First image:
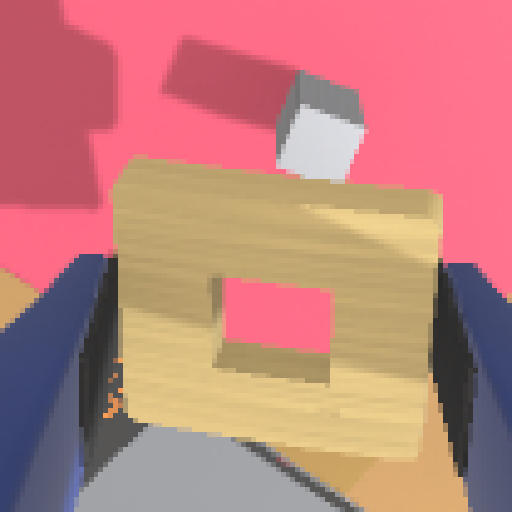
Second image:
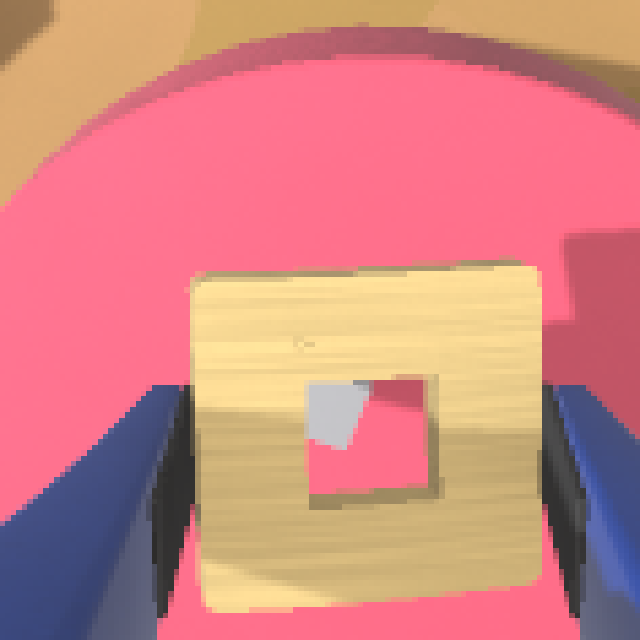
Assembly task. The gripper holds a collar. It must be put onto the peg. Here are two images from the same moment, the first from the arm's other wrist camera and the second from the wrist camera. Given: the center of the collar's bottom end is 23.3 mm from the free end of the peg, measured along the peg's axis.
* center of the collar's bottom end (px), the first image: [280, 302]
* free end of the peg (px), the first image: [320, 147]
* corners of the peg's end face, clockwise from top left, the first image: [301, 104], [366, 129], [339, 190], [274, 166]
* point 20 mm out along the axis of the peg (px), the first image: [327, 211]
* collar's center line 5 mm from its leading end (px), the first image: [270, 331]
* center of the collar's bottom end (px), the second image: [363, 429]
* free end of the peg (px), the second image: [322, 409]
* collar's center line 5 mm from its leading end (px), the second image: [374, 443]
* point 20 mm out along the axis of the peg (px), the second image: [316, 494]
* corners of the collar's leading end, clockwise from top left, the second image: [187, 272], [523, 256], [526, 565], [199, 594]
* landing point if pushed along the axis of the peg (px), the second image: [363, 336]
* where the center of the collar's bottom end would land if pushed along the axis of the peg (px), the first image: [280, 216]
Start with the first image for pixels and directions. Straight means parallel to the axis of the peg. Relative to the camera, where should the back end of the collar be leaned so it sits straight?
Toward the camera
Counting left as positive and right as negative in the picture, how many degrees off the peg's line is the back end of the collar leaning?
13°
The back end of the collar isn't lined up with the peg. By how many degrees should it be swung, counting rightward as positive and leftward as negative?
+13°
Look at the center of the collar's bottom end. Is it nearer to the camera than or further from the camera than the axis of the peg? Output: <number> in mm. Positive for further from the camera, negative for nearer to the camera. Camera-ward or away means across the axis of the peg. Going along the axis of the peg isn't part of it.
+8.5
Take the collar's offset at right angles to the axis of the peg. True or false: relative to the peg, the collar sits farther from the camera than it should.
True
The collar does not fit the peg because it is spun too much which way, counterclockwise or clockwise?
counterclockwise
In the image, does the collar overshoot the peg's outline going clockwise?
No.
